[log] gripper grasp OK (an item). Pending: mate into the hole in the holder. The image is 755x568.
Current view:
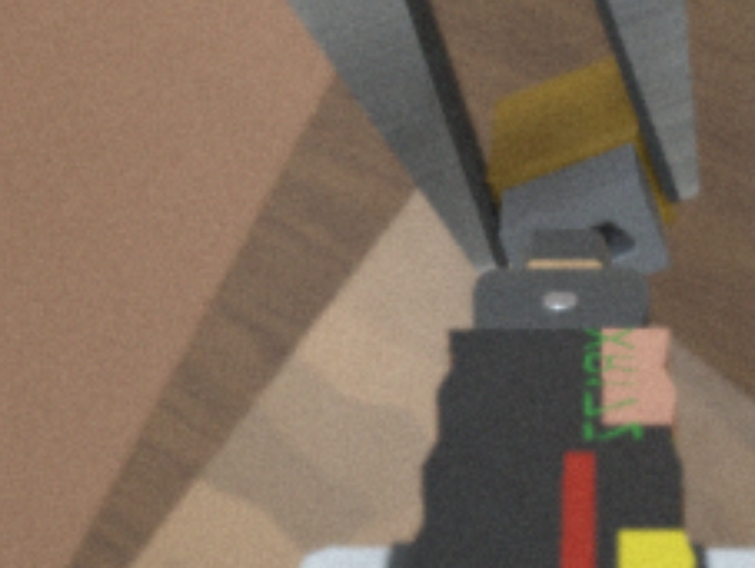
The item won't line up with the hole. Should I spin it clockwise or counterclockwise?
Spin it 20.2° counterclockwise.

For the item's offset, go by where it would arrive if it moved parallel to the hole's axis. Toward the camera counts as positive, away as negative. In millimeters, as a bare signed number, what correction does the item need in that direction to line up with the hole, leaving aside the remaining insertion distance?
-4.3

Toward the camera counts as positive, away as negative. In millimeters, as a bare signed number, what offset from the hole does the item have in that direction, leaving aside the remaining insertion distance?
4.3

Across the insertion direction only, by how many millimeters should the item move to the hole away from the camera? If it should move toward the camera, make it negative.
+4.3 mm

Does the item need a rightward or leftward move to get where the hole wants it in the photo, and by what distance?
Rightward, 2.0 mm

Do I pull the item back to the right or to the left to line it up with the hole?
right
